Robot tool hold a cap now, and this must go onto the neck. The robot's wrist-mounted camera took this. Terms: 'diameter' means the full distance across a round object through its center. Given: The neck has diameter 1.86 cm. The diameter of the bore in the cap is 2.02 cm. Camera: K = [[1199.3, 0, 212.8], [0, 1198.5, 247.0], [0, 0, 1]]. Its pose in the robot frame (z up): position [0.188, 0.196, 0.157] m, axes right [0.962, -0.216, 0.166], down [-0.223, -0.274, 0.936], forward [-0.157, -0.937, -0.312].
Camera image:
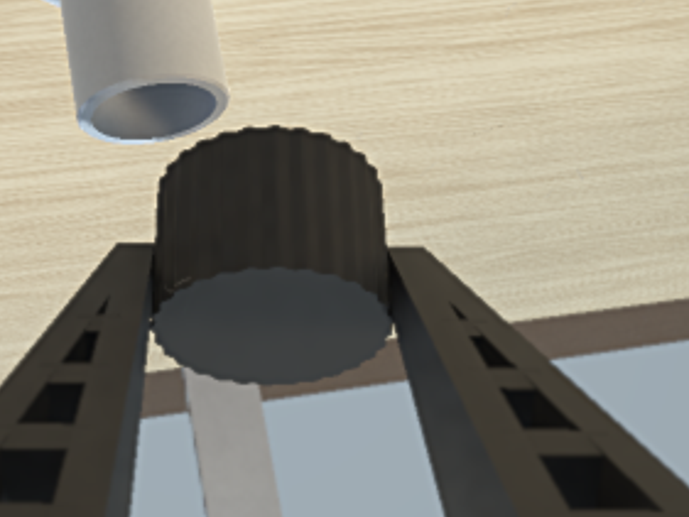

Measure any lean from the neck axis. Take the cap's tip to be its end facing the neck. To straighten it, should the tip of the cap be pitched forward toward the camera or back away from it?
The tip should be pitched forward toward the camera.
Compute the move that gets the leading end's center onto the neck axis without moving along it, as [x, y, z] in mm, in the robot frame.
[-11.4, 1.9, 0.0]
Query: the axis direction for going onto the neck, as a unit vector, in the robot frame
[0.00, 0.00, -1.00]
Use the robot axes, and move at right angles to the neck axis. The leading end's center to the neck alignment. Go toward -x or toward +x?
-x
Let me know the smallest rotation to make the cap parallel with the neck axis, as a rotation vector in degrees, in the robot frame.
[17, 6, 0]
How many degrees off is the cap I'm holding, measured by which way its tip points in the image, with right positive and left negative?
9°
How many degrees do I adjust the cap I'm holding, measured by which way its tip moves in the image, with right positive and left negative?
-9°
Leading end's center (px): (269, 195)
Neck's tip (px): (154, 112)
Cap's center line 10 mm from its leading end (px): (270, 268)
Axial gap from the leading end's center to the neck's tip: 1.30 cm
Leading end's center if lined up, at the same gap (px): (171, 213)
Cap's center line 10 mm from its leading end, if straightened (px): (285, 277)
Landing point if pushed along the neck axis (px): (249, 95)
